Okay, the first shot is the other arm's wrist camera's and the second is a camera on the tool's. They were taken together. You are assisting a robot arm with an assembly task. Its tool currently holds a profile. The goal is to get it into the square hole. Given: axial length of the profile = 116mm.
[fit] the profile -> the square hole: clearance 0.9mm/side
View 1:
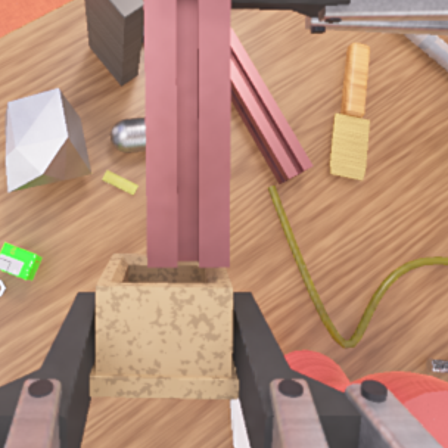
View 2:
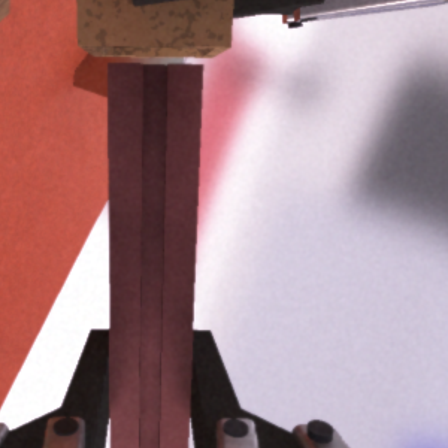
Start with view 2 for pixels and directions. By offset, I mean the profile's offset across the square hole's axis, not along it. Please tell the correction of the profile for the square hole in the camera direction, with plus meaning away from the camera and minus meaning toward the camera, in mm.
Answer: +5.8 mm

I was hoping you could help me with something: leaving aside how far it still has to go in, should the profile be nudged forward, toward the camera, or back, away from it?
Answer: back

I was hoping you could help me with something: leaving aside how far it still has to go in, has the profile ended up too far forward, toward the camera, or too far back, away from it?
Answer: forward
